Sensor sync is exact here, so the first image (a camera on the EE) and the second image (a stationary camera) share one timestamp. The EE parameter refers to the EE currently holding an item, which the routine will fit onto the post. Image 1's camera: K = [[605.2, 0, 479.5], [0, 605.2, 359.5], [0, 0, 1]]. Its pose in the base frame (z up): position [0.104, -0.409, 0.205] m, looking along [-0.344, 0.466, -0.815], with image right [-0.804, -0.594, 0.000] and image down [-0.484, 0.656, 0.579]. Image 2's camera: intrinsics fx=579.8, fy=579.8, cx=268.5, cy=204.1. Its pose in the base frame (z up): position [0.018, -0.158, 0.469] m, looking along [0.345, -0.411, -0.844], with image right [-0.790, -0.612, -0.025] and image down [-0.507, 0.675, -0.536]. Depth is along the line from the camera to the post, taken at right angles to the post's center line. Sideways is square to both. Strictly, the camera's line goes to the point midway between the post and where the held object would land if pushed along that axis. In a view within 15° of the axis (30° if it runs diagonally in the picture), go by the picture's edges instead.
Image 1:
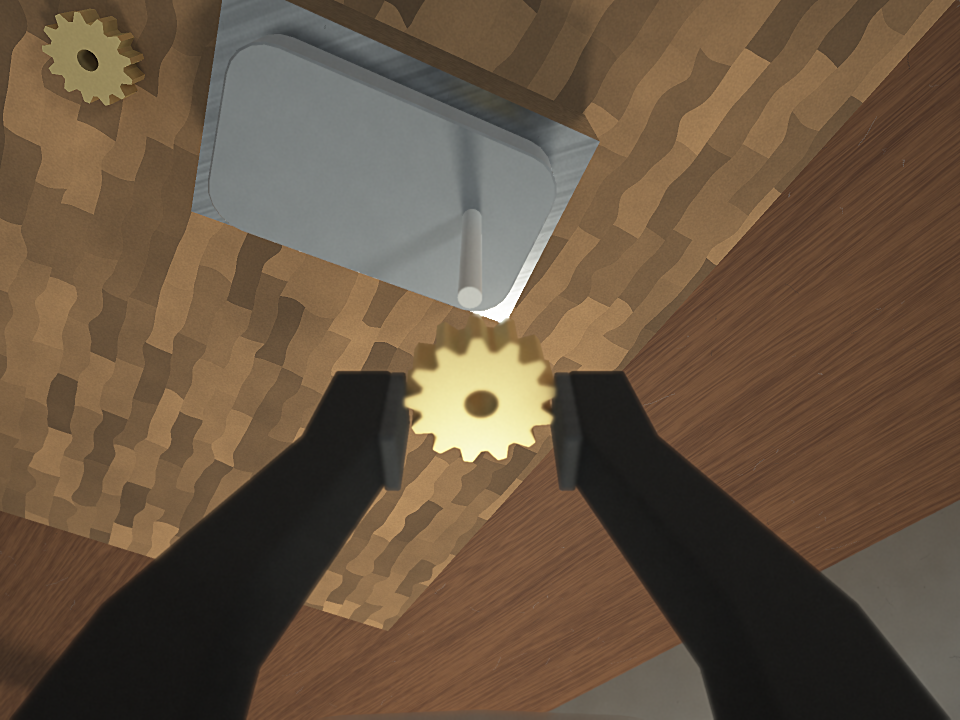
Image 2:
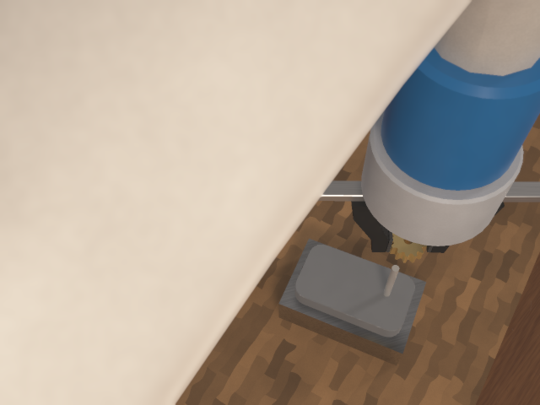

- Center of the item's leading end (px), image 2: (405, 247)
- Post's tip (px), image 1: (469, 297)
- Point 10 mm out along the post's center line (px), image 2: (397, 261)
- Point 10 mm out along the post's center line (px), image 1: (469, 321)
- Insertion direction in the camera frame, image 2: [0.02, 0.54, 0.84]
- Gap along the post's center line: 30.0 mm
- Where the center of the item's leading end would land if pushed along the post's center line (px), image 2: (398, 266)
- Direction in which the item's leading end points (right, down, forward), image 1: [-0.04, -0.53, 0.85]
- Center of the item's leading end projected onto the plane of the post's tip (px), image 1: (479, 293)
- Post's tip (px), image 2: (395, 268)
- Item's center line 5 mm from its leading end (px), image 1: (480, 392)
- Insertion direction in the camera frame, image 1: [0.00, -0.58, 0.82]
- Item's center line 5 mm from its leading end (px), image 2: (407, 243)
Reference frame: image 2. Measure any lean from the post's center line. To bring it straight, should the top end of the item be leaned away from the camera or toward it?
Lean it 4 degrees toward the camera.
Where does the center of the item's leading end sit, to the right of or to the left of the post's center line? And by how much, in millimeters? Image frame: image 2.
1.5 mm right
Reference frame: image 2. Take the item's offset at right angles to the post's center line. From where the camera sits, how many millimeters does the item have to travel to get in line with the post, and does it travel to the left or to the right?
1.5 mm, to the left
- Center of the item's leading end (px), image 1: (479, 376)
